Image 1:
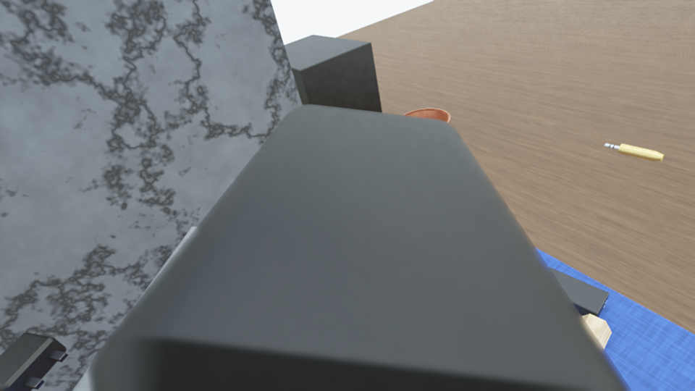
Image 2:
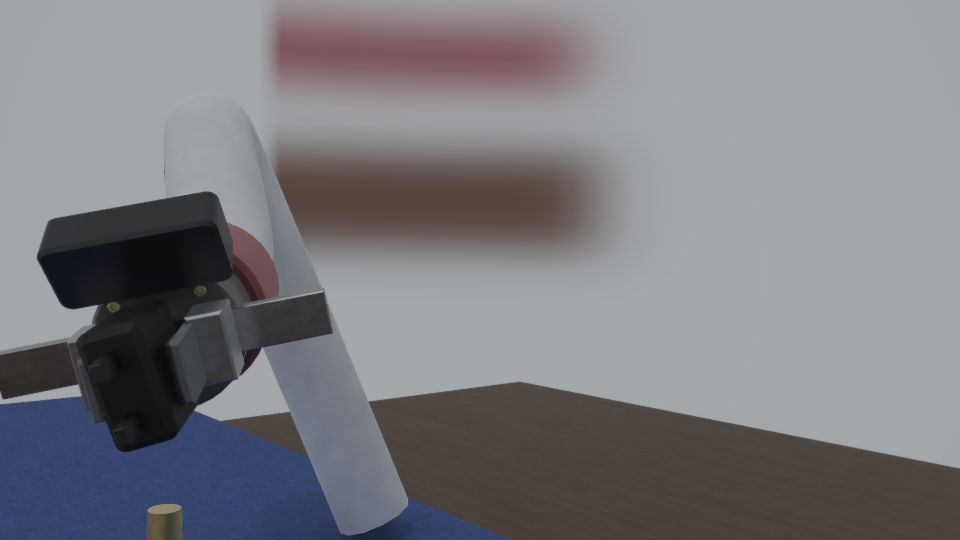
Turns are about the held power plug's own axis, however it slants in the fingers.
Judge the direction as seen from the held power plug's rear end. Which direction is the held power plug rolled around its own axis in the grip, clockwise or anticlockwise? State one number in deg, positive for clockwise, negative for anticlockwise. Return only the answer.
+6

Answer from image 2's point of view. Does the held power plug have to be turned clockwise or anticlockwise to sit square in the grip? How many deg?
Clockwise, 6°

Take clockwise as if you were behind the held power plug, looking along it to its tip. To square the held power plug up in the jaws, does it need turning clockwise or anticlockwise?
Anticlockwise

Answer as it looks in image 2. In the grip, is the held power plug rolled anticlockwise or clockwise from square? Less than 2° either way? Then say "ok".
Anticlockwise
